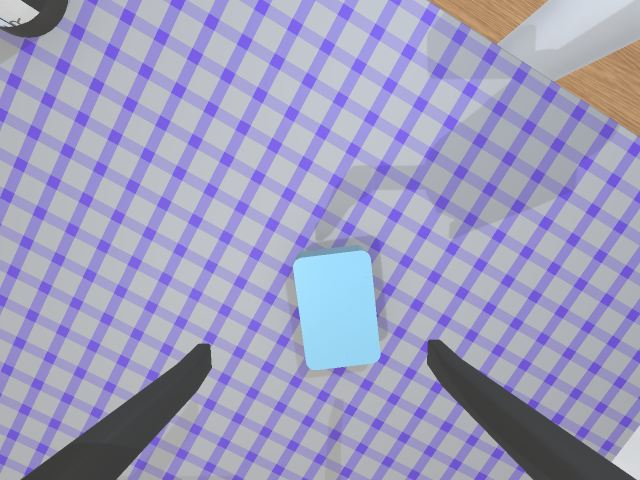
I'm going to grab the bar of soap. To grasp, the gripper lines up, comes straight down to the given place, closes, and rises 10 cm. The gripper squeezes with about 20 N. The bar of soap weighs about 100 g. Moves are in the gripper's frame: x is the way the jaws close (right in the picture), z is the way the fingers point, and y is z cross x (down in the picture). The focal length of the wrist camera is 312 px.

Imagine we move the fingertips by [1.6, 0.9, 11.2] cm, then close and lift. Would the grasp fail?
No
